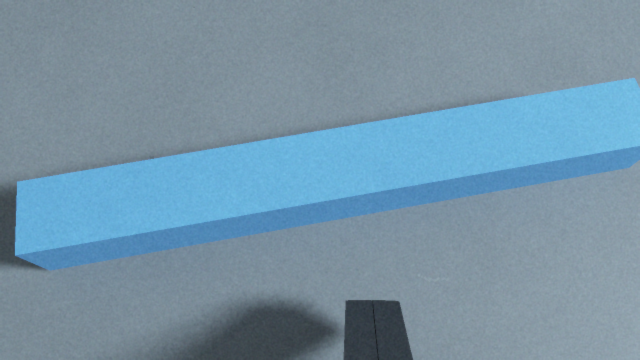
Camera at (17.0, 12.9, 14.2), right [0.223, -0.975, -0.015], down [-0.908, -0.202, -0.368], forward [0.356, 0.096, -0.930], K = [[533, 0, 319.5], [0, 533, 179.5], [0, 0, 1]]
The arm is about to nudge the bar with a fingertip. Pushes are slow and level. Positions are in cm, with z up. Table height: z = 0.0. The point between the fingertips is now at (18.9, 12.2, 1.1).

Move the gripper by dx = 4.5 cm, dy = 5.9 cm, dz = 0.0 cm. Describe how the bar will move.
It slides, and turns clockwise by about 25° (seen from above).

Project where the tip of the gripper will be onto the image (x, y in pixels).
(194, 106)
